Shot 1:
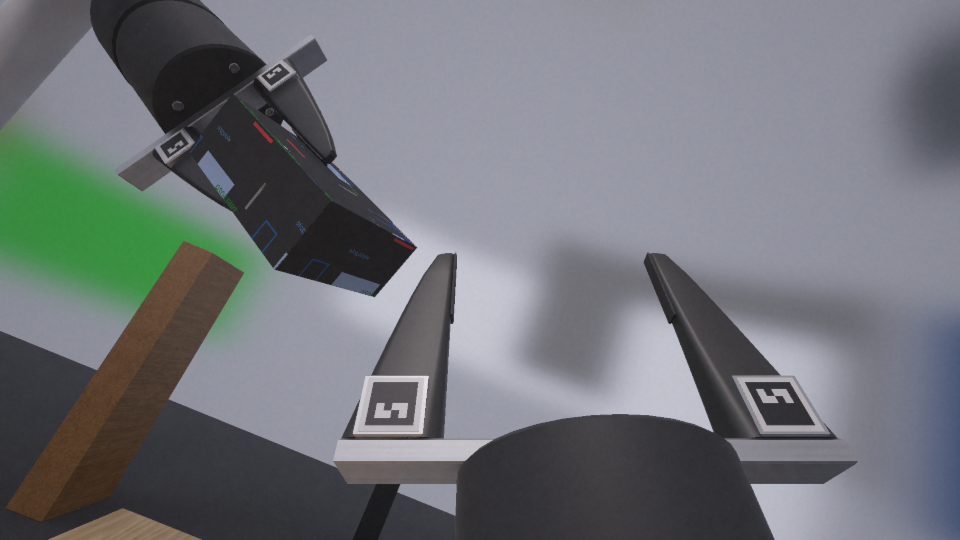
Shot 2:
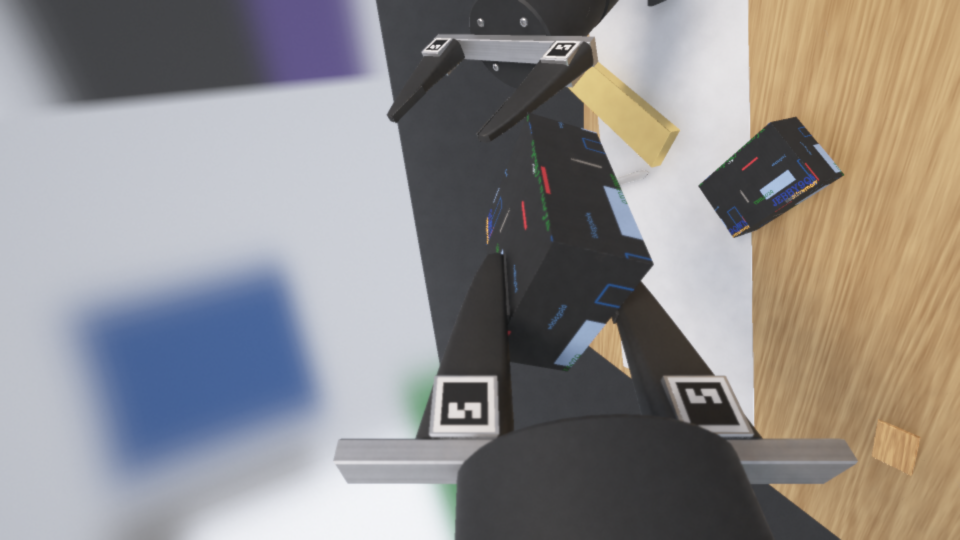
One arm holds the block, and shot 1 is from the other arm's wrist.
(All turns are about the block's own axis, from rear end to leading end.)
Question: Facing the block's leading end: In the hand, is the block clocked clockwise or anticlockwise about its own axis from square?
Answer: Anticlockwise
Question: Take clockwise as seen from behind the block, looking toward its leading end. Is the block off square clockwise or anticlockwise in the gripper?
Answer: Clockwise
